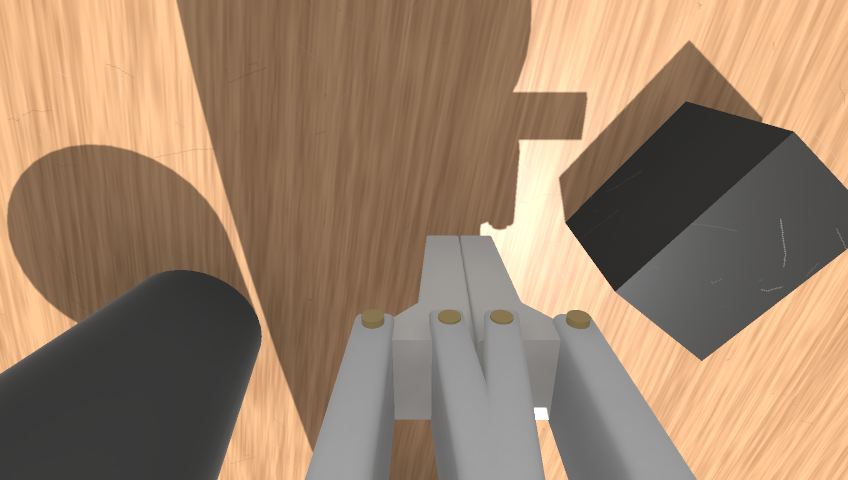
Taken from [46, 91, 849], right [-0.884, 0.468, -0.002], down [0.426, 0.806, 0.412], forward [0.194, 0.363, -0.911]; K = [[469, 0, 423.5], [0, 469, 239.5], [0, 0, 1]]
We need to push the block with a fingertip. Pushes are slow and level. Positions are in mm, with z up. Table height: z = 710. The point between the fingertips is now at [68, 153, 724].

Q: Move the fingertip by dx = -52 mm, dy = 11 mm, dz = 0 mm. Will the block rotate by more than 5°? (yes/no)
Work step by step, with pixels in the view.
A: The push goes from [458, 266] to [638, 221].
In the view, it goes mostly right.
The center of mass is at [693, 223]. Projected to the push's height, it's at [680, 213].
The push's line passes through the center of mass.
Pushing right, through the center of mass, slides it with almost no turn.
Answer: no
